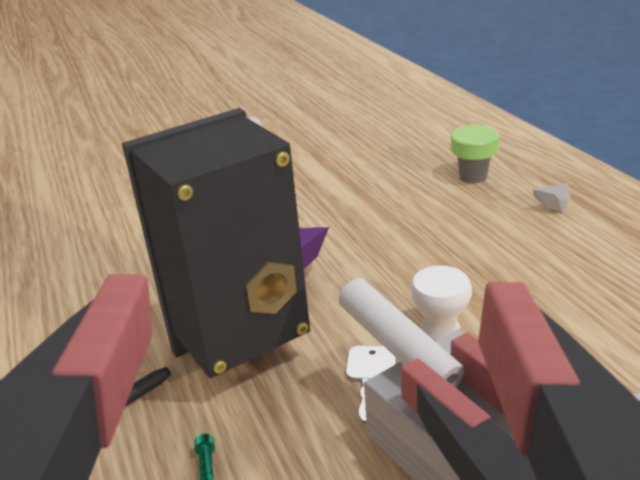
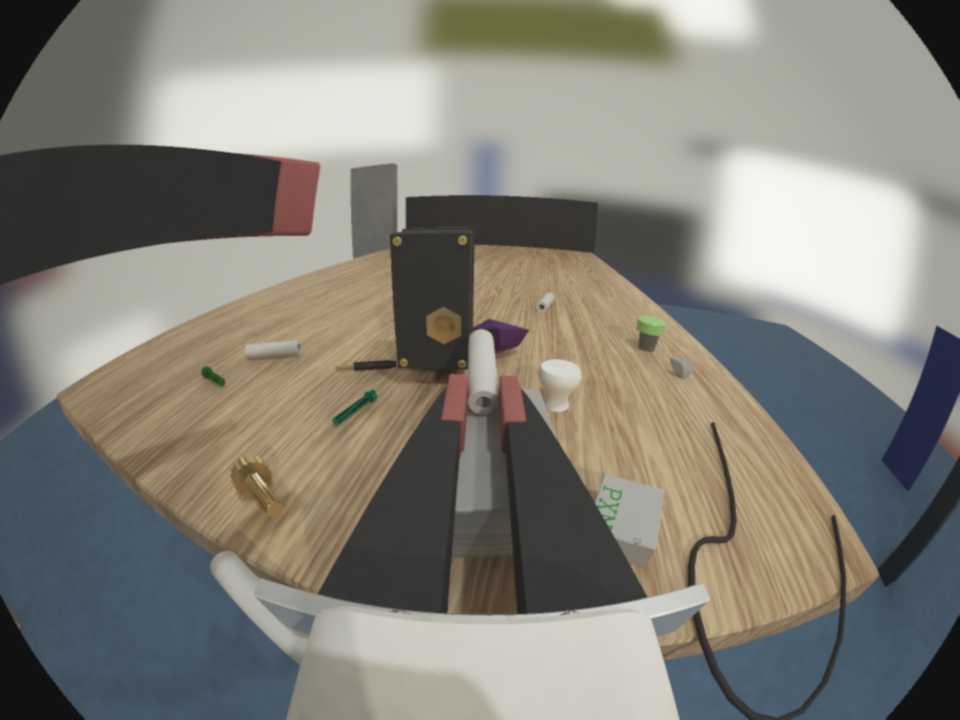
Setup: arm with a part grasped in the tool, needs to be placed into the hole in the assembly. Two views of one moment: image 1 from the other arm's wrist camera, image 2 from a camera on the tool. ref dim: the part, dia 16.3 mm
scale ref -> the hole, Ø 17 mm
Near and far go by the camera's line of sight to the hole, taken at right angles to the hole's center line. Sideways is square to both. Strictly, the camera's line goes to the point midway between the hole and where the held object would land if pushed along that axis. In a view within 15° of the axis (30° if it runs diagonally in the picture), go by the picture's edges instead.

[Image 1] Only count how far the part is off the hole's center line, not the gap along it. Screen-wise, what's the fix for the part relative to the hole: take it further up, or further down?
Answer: Take it further down on the screen.
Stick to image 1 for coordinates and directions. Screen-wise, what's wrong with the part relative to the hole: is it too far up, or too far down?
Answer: It's too far up on the screen.
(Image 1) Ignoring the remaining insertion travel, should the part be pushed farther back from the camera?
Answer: No.
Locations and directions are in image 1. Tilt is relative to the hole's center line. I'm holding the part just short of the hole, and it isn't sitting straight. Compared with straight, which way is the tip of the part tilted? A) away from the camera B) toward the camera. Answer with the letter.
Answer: B
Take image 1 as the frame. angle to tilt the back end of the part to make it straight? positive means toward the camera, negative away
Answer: +7°
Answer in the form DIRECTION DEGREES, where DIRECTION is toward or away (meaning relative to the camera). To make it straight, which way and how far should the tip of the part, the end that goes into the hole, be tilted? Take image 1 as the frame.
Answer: away 7
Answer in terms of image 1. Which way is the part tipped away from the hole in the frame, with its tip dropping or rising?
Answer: rising
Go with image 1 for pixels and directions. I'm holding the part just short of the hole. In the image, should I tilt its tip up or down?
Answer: Down
